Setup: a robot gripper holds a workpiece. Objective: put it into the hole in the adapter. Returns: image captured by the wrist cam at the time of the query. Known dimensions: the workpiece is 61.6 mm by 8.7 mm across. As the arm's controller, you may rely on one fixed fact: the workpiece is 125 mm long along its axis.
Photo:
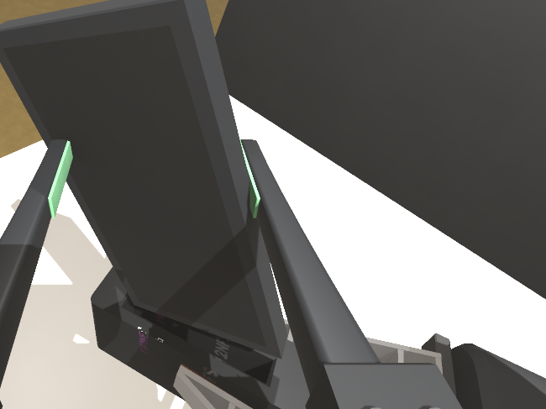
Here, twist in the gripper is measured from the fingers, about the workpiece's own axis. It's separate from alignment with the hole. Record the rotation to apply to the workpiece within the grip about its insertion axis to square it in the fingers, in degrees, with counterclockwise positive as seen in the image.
+29°
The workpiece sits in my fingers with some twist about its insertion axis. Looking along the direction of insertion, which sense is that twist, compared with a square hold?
Clockwise
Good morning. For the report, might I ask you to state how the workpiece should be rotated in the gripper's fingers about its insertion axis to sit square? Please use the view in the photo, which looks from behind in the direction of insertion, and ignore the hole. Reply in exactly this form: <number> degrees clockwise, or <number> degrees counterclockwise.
29 degrees counterclockwise
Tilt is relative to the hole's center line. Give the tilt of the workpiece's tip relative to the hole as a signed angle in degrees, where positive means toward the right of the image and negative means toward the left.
+17°
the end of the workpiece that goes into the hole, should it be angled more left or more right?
left
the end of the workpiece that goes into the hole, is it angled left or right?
right
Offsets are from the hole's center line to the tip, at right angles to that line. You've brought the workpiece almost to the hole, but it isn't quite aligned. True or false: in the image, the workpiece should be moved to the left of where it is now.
True
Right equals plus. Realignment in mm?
-3.7 mm
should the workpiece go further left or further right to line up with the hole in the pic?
further left
